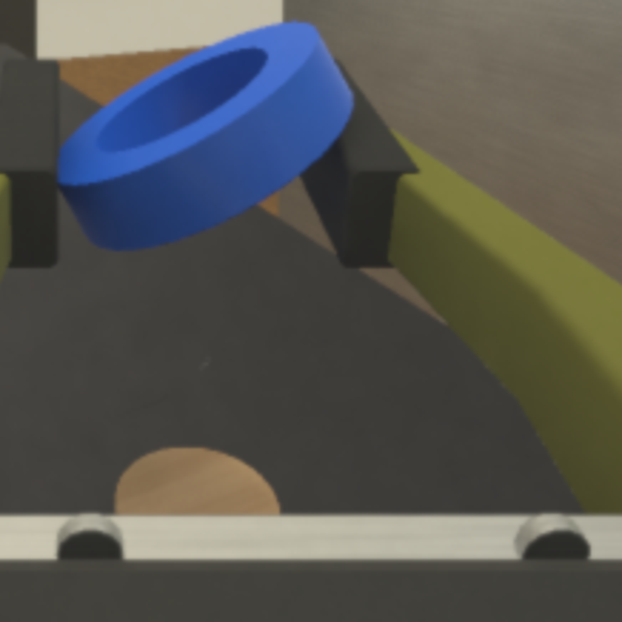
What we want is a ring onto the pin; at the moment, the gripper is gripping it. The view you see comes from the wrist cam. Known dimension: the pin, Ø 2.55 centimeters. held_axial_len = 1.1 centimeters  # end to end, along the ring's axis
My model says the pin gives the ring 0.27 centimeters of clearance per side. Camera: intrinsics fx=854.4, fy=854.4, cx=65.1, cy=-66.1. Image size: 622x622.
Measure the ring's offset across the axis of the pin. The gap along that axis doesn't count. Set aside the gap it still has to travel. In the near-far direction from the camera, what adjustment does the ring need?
Move it nearer the camera.

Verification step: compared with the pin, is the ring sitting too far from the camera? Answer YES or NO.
YES

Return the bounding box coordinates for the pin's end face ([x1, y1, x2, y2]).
[116, 447, 279, 567]

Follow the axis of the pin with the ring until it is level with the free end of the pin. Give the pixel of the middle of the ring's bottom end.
(210, 474)

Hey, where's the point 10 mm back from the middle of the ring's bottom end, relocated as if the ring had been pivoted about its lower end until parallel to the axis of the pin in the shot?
(215, 97)

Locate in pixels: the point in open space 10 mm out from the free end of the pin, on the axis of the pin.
(197, 441)

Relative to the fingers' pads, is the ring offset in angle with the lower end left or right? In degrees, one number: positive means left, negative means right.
-29

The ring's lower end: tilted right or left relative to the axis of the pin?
right

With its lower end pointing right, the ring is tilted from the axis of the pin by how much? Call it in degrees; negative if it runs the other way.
+29

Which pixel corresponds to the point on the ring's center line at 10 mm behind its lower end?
(184, 104)

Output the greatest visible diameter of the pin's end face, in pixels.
166 px

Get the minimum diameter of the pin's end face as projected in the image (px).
117 px

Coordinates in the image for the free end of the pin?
(196, 501)

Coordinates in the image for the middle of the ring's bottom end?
(214, 158)

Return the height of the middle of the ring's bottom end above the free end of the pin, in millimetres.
53.3 mm

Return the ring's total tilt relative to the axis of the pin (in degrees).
29 deg
